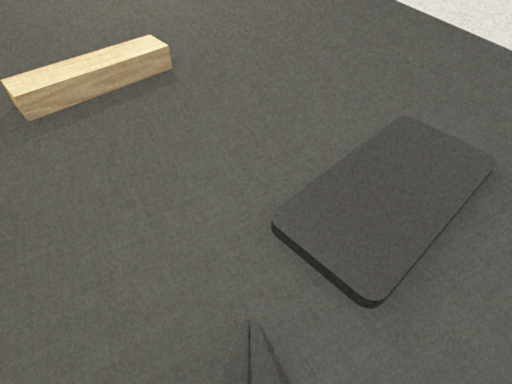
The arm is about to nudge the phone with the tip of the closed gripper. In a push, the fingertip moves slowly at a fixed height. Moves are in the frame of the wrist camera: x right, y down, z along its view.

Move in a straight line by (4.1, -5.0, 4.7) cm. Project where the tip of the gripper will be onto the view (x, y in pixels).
(315, 214)

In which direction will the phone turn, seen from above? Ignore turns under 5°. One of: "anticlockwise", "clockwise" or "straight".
clockwise
